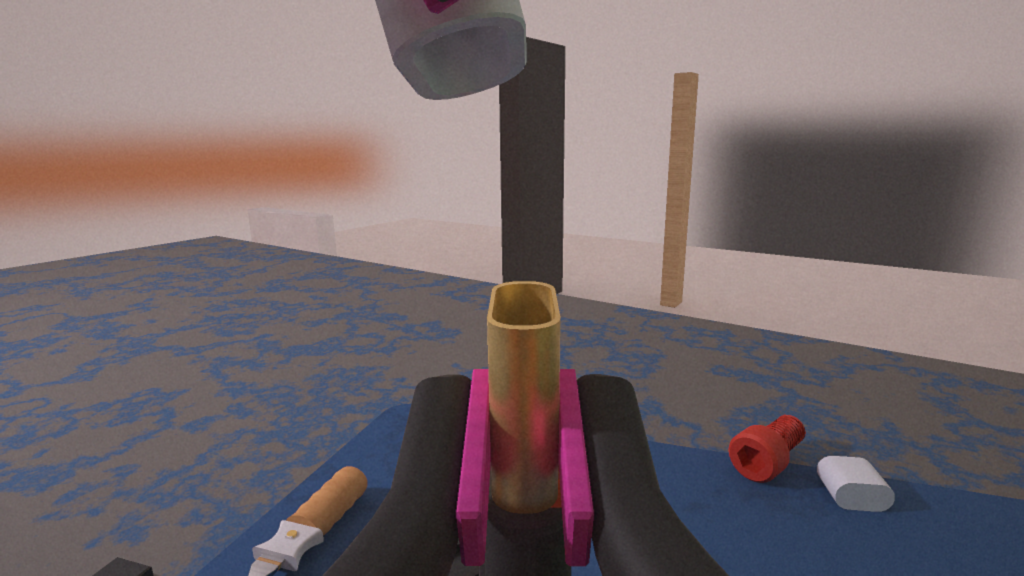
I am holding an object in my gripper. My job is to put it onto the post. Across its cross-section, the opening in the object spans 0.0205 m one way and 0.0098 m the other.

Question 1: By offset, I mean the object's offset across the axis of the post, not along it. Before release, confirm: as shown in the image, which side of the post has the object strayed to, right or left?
Left

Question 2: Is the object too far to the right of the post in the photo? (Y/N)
N

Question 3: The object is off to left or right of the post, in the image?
Left

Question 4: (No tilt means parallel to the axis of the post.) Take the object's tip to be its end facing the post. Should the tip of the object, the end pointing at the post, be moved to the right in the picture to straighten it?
No

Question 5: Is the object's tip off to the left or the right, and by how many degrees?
The right, 14.8°

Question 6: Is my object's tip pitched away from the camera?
No.

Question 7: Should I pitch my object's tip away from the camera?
Yes.

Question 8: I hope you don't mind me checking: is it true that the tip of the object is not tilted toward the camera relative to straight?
No
